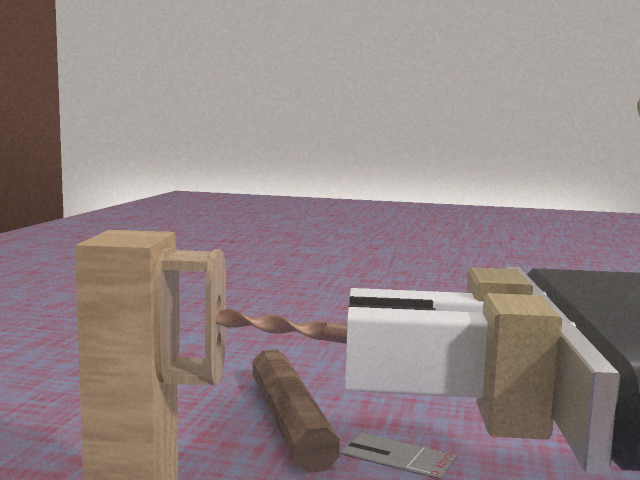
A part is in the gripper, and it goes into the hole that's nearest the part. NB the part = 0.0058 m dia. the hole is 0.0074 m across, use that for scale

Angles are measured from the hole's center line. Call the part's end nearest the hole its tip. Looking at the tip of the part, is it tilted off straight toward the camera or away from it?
Away
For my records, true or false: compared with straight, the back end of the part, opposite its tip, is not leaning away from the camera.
True
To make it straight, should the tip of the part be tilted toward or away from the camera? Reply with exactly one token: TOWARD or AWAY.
TOWARD
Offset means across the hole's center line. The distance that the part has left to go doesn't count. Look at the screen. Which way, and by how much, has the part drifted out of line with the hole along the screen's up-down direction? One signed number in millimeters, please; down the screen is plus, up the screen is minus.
+3.2 mm
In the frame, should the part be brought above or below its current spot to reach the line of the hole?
Above
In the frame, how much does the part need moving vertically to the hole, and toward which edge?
3.2 mm, toward the top edge
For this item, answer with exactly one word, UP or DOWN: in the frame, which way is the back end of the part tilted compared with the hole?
DOWN
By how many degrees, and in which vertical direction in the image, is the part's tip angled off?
5° up
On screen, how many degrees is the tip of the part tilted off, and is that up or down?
5°, up
